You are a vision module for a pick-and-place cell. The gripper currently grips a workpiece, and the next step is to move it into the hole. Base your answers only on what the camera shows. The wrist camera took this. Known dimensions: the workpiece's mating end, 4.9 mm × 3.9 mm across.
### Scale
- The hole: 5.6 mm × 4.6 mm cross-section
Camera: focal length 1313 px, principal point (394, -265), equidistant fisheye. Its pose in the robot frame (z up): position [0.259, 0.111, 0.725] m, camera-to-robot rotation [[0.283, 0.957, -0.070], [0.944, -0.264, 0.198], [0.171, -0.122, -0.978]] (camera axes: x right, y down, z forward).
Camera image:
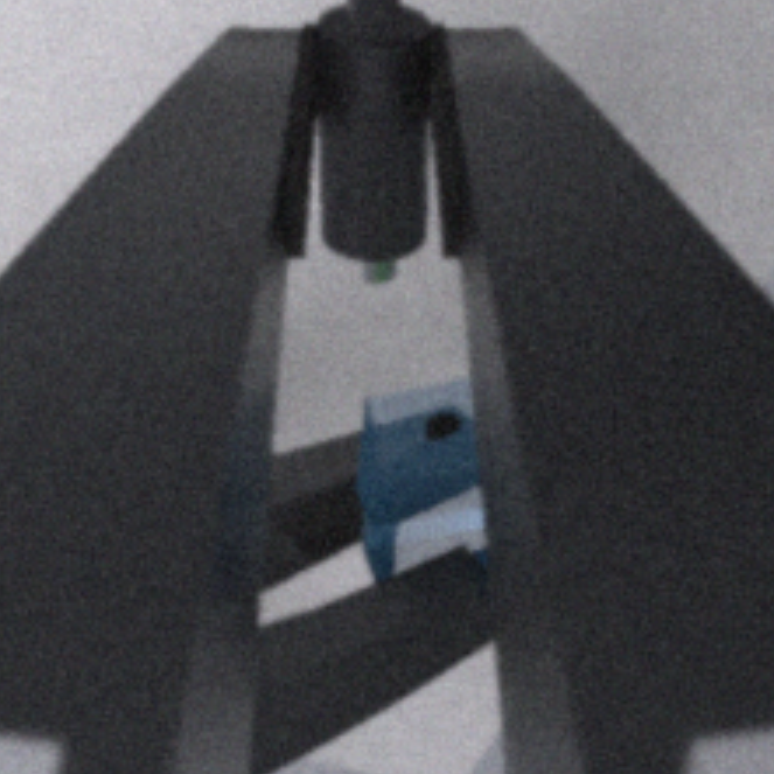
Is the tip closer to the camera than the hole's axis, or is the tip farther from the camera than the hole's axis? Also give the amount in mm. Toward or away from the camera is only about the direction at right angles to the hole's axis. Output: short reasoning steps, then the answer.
Tip at (374, 272), hole at (439, 426)
Gap along the axis ≈ 27.7 mm
Pushed straight in, it lands at (436, 469)
Its miss has a component of 40.2 px closer to the camera
Scale that way ≈ 4.7 px/mm
Offset = 40.2 / 4.7 = 8.6 mm
=> Closer, 8.6 mm
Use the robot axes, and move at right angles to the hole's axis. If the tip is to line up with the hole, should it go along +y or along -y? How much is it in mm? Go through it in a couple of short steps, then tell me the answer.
Move right ≈ 1.8 mm, along [0.01, 1.00, 0.08]
Move farther from the camera ≈ 8.5 mm, along [-0.15, 0.08, -0.98]
y: 1.8 × 1.0 + 8.5 × 0.08 = 2.5 mm
=> +y, 2.5 mm
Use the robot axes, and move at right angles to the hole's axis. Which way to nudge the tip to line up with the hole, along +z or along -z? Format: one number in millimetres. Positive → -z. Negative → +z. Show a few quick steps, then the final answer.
Move right ≈ 1.8 mm, along [0.01, 1.00, 0.08]
Move farther from the camera ≈ 8.5 mm, along [-0.15, 0.08, -0.98]
z: 1.8 × 0.08 + 8.5 × -0.98 = -8.2 mm
=> 8.2
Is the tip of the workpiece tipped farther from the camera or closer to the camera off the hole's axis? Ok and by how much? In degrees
Farther, 8°
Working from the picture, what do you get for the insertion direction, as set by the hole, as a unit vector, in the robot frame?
[0.99, 0.00, -0.16]
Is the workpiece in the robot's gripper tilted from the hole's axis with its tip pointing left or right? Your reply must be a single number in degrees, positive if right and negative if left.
-14
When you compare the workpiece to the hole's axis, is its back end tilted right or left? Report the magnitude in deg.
Right, 14°
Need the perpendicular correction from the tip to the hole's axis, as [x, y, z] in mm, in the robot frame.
[-1.3, 2.5, -8.3]
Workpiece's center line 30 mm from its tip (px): (373, 17)
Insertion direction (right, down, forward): [0.25, 0.96, 0.08]
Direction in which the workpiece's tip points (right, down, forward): [0.00, 0.98, 0.18]
